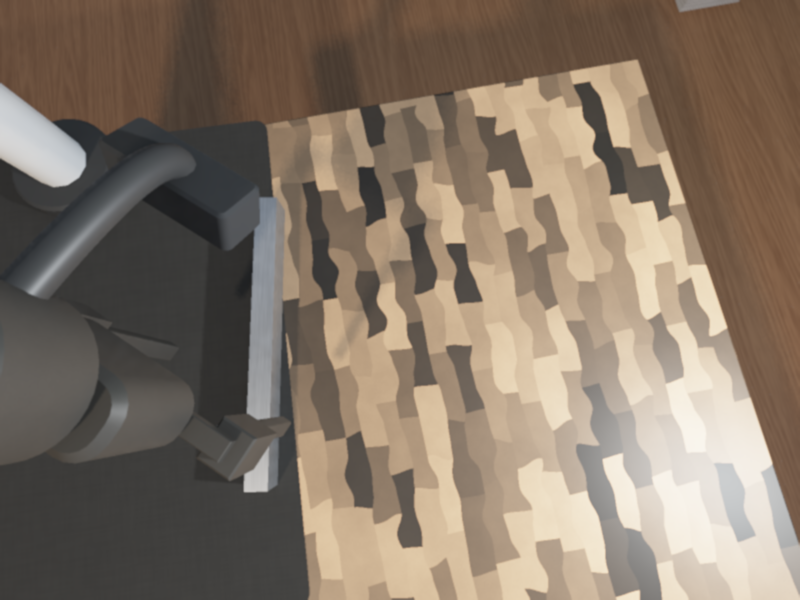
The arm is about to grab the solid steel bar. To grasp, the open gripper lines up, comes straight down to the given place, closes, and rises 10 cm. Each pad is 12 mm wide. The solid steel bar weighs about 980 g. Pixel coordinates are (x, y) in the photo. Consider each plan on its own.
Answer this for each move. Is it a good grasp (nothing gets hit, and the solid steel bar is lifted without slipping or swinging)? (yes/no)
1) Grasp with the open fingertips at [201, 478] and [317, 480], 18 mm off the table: no
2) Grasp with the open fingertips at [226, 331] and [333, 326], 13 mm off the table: yes
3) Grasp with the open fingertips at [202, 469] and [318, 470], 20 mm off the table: no
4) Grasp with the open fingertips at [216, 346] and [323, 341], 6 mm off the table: yes
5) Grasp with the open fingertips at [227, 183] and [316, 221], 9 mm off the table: no
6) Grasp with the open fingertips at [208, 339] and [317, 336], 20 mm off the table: yes
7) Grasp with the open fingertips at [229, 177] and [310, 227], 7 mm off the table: no
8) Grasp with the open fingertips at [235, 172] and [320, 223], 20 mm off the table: no
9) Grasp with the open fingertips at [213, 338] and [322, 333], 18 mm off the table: yes
